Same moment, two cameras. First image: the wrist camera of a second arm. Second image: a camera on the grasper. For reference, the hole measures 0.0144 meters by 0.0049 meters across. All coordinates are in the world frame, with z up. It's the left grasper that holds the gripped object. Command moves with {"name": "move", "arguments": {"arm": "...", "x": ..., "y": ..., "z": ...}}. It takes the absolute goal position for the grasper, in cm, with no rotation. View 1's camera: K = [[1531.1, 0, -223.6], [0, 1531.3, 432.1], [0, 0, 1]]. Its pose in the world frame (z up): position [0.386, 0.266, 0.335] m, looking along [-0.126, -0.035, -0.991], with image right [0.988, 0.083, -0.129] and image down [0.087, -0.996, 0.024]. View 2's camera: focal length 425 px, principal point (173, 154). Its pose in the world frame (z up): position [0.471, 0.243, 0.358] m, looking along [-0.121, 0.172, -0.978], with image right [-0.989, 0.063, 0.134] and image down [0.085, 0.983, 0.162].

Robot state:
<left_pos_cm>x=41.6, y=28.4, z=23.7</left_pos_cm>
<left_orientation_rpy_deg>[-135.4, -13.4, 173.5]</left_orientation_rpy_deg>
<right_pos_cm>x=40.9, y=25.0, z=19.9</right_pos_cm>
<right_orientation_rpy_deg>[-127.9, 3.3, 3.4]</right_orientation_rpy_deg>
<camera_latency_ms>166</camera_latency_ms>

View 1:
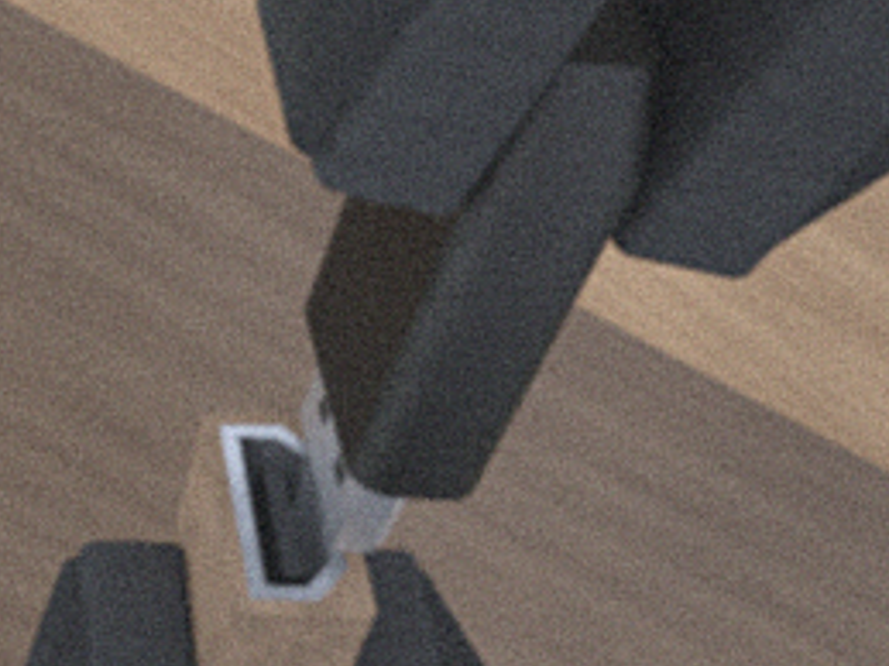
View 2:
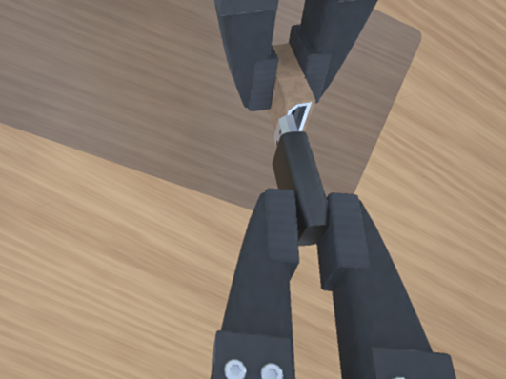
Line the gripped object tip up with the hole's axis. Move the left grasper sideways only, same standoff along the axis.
{"name": "move", "arguments": {"arm": "left", "x": 41.2, "y": 28.2, "z": 23.9}}
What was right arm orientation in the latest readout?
[-127.9, 3.3, 3.4]
